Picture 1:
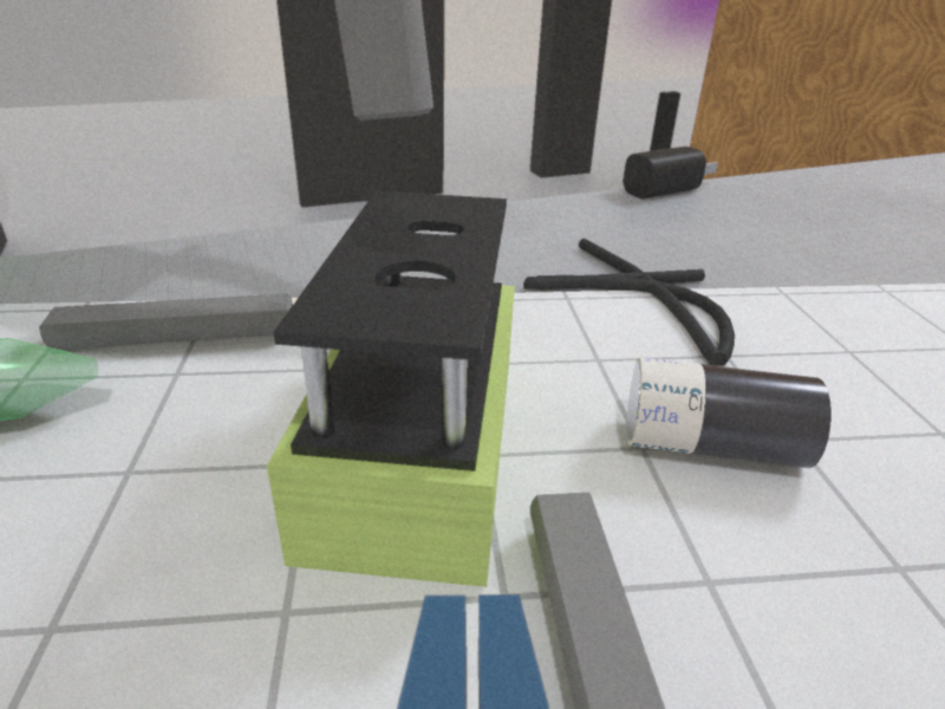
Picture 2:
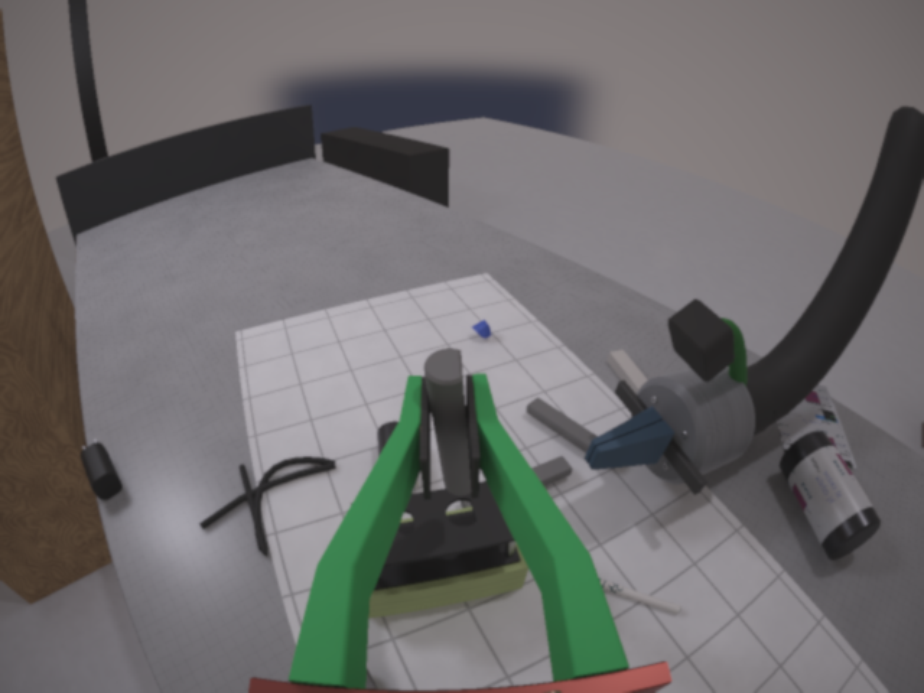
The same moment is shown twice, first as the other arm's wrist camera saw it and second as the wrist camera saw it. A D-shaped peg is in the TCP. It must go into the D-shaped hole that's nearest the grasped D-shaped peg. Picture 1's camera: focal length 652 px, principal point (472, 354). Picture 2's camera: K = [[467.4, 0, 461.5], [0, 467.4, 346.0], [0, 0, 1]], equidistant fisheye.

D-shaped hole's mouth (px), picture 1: (415, 277)
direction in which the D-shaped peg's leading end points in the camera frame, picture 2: [0.05, 0.69, 0.72]
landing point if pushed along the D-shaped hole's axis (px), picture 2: (459, 519)
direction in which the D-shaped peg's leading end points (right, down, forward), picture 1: [0.10, 0.90, 0.42]
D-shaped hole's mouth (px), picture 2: (463, 512)
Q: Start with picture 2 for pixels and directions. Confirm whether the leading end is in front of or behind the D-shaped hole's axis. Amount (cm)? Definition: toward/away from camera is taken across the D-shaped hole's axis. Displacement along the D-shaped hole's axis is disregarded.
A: in front, 0.48 cm
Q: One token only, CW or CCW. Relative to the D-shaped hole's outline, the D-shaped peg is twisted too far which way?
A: CW
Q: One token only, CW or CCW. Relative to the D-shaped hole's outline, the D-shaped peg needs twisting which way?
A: CCW
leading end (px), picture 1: (394, 116)
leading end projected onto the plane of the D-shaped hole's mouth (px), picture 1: (399, 270)
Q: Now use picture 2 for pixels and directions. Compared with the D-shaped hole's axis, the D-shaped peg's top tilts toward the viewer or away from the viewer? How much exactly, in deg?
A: toward, 10 degrees
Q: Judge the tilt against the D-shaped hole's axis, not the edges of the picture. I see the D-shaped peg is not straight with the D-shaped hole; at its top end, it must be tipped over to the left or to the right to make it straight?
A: It must be tipped to the right.
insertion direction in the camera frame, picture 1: [-0.03, 0.85, 0.53]
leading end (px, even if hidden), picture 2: (460, 481)
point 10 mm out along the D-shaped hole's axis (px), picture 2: (463, 501)
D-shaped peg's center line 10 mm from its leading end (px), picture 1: (386, 61)
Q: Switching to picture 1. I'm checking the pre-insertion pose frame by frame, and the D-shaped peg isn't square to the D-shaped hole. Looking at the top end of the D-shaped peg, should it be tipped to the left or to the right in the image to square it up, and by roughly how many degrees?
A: To the right, about 7°
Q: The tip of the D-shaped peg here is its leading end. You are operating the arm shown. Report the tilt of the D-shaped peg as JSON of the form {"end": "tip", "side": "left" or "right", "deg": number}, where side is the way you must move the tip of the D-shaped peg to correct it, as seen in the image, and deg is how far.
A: {"end": "tip", "side": "left", "deg": 7}
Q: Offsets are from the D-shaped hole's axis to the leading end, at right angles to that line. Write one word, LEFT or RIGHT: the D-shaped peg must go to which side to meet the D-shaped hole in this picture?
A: RIGHT
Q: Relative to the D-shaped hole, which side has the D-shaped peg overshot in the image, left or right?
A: Left
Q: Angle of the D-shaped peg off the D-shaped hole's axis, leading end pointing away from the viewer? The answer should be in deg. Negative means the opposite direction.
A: -8
